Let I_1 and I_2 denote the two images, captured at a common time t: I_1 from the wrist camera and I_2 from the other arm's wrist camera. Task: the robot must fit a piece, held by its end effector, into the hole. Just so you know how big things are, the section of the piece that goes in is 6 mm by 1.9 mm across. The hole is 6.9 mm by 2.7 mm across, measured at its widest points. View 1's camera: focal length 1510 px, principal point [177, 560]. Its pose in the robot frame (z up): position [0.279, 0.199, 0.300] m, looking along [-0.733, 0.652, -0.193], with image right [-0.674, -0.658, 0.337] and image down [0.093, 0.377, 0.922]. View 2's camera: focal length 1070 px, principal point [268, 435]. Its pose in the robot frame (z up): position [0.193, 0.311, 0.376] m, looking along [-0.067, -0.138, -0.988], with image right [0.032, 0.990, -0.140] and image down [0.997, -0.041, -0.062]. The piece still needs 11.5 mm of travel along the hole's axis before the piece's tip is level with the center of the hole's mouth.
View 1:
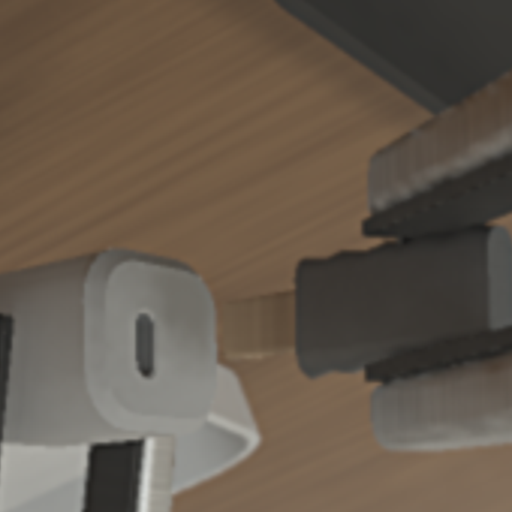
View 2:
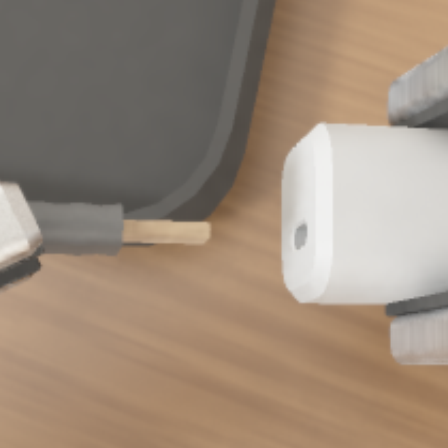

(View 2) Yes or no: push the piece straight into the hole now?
Yes. It's lined up and straight, so push it straight in.

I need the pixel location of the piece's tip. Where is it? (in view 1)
[228, 331]

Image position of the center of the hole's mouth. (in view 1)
[146, 344]

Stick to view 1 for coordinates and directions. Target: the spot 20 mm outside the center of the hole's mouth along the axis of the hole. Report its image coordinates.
[293, 320]

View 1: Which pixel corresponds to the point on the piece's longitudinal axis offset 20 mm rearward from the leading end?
[391, 305]

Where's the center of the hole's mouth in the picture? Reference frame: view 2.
[298, 236]

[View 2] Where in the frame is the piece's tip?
[206, 233]

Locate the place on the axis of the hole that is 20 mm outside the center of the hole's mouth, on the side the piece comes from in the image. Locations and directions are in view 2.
[136, 231]

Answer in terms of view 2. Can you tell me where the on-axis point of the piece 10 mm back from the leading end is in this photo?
[123, 231]

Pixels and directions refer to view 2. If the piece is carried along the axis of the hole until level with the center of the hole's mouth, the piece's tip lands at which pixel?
[298, 236]

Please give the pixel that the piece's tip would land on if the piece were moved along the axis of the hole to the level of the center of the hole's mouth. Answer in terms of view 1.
[146, 344]
